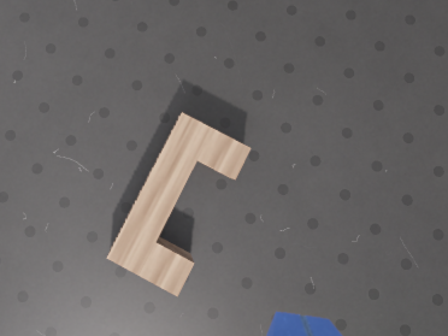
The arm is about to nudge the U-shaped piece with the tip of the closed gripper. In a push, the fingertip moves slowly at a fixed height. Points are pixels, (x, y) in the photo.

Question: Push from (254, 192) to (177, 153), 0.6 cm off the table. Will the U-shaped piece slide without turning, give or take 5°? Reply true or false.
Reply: false

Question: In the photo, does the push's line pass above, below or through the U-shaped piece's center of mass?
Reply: Above it

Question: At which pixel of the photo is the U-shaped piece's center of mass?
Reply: (172, 196)
